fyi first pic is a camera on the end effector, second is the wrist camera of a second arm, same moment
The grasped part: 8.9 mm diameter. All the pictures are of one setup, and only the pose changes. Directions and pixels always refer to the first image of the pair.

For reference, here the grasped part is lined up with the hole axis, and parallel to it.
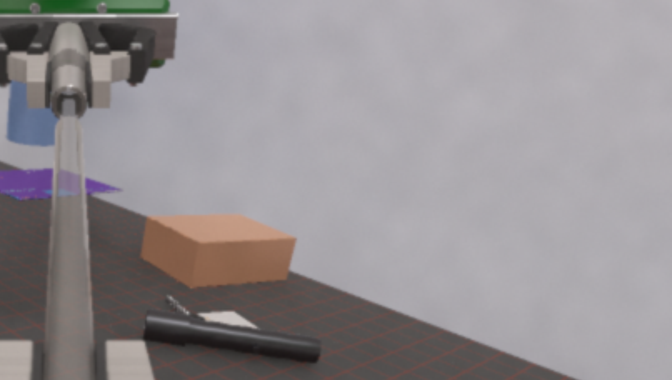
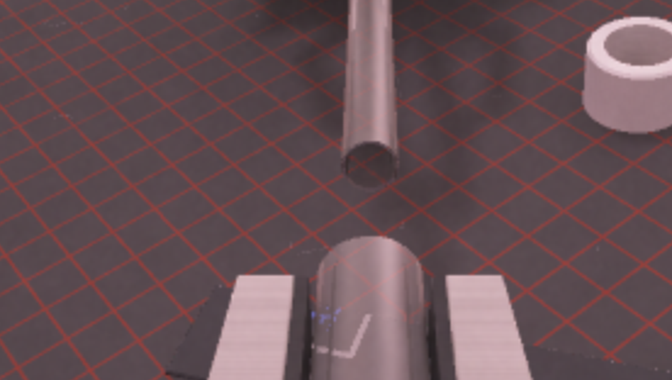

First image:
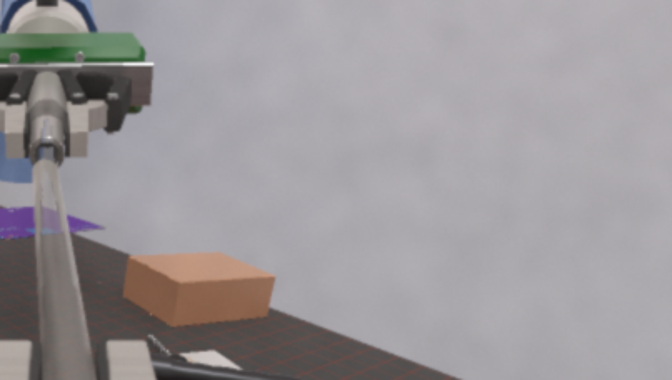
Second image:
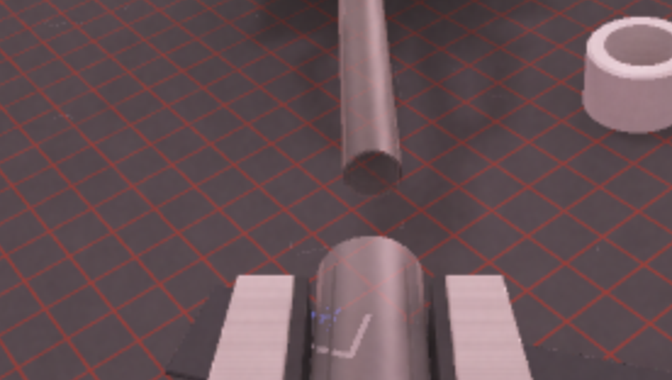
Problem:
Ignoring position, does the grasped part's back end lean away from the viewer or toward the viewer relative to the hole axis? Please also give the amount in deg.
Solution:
4.2° toward
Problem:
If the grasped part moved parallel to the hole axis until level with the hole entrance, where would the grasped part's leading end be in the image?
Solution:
[45, 151]
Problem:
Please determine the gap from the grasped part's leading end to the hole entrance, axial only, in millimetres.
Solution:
23.8
